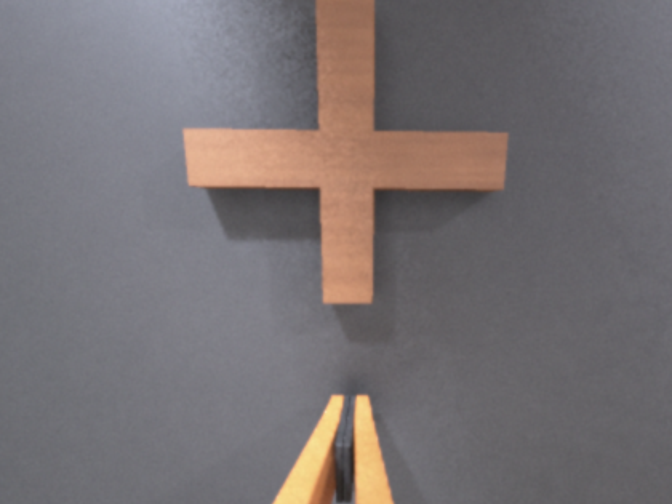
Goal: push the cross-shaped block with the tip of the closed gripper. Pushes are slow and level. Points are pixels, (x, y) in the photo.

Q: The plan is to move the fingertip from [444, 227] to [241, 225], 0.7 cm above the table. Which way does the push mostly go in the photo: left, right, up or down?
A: left

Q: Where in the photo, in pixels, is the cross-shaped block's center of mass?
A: [347, 162]

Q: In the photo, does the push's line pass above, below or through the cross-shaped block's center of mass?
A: Below it

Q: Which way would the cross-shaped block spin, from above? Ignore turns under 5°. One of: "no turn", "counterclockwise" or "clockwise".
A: clockwise
